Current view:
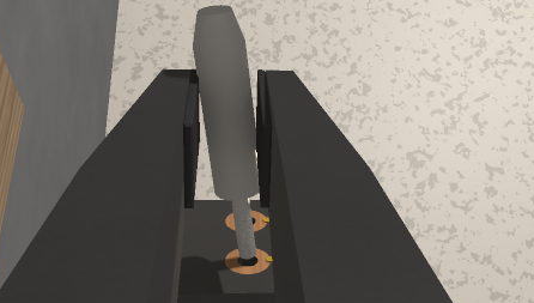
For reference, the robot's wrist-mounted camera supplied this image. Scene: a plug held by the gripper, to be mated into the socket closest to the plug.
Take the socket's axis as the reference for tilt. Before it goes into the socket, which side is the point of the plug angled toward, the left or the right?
It's angled toward the right.
